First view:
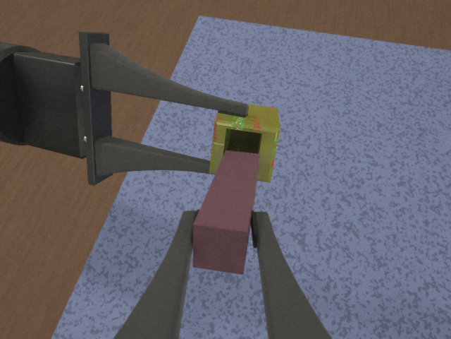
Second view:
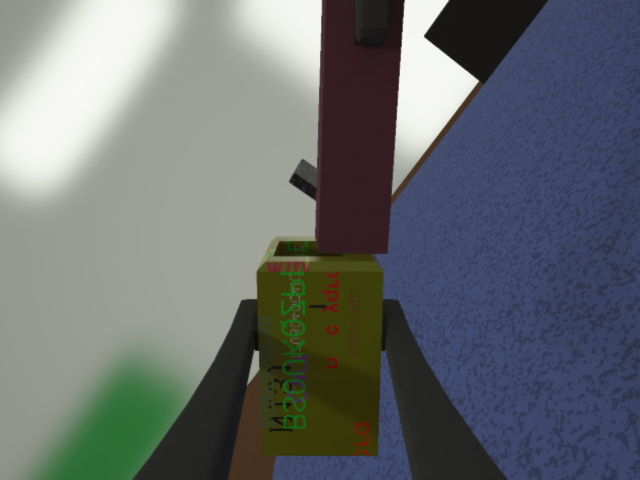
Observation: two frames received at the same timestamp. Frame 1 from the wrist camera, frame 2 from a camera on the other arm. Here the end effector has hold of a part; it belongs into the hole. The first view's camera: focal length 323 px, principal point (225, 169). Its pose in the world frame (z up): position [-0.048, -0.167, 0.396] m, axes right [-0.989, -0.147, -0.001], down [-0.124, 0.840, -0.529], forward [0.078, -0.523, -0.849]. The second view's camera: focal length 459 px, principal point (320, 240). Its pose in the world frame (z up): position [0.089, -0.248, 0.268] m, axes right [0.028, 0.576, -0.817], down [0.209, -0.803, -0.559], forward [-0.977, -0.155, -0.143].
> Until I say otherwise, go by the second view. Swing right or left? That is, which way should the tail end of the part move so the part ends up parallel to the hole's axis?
left
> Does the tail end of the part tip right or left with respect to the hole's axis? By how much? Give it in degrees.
right, 2 degrees
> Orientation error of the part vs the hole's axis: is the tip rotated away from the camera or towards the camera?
away
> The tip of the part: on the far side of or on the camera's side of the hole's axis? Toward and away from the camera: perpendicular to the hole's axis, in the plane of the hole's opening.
far side
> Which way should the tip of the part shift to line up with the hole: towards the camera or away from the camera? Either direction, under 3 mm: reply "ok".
ok
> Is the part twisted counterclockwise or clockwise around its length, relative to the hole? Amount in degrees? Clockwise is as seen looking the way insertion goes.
counterclockwise, 3 degrees
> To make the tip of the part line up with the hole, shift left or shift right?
left
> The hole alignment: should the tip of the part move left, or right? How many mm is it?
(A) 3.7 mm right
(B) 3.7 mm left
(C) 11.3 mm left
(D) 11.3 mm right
C
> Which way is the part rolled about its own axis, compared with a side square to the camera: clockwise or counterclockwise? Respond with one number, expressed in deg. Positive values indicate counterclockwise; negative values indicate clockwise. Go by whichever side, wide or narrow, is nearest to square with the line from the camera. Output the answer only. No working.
7
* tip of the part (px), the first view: (241, 167)
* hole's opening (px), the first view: (241, 148)
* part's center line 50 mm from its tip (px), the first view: (228, 214)
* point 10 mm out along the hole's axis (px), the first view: (240, 154)
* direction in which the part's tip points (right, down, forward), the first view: [0.15, -0.40, 0.90]
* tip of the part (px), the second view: (349, 244)
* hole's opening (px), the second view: (310, 248)
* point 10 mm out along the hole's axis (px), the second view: (310, 214)
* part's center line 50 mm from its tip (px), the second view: (357, 63)
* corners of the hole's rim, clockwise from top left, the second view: (279, 241), (342, 241), (345, 256), (272, 256)
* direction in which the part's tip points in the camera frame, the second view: [-0.03, 0.97, 0.24]
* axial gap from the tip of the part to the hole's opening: 0.7 mm
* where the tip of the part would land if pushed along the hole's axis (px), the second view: (348, 247)
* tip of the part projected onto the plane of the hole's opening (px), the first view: (241, 167)
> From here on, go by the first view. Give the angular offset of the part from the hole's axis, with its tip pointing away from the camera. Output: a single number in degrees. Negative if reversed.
-2
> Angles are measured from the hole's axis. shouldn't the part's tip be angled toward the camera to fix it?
no
